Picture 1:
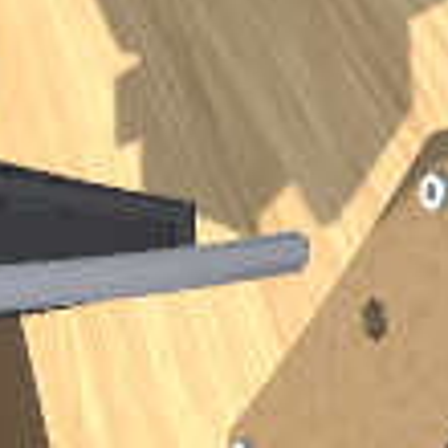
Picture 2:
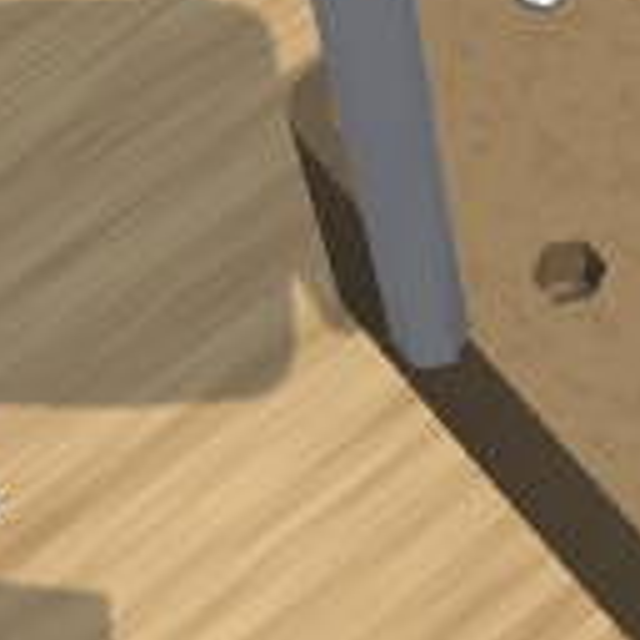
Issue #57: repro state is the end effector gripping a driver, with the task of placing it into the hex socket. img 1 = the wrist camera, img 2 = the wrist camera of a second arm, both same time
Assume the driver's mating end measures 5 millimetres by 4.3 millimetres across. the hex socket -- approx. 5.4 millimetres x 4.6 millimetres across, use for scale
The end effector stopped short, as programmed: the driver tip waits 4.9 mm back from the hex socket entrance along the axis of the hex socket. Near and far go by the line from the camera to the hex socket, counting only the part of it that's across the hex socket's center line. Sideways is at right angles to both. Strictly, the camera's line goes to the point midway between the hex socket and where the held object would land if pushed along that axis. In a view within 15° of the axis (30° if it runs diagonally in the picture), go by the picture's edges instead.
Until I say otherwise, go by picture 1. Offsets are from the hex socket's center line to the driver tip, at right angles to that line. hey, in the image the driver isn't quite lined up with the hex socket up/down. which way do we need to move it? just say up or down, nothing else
down

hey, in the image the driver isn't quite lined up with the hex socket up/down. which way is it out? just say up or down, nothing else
up

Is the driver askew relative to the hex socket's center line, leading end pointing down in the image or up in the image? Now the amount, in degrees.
0°

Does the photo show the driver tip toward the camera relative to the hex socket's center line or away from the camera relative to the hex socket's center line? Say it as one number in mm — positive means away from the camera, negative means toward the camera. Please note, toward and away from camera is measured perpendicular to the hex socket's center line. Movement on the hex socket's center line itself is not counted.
+5.8
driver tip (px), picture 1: (301, 250)
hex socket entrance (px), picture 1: (374, 320)
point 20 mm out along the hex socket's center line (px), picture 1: (207, 353)
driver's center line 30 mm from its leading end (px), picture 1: (46, 284)
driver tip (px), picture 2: (431, 337)
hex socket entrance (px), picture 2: (569, 271)
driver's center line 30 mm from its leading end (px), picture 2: (378, 82)
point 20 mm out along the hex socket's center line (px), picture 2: (558, 114)
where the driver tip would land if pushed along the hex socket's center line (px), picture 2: (438, 370)
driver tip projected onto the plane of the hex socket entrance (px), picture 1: (339, 243)
